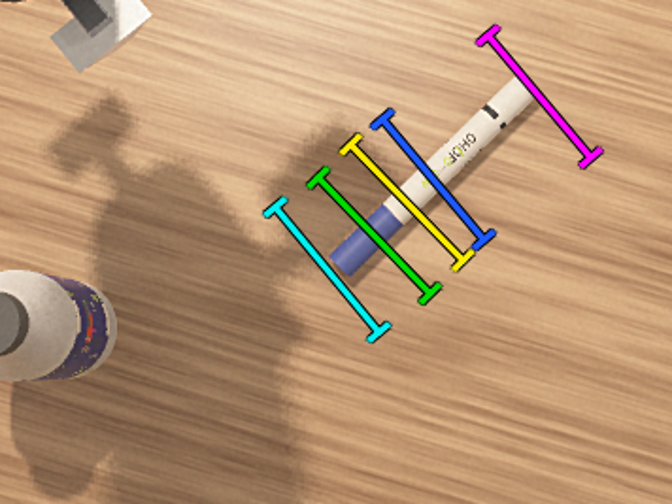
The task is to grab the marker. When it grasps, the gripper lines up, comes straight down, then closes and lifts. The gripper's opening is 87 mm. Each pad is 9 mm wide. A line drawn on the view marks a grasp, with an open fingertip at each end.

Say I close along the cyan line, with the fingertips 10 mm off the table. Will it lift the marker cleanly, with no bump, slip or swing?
No.
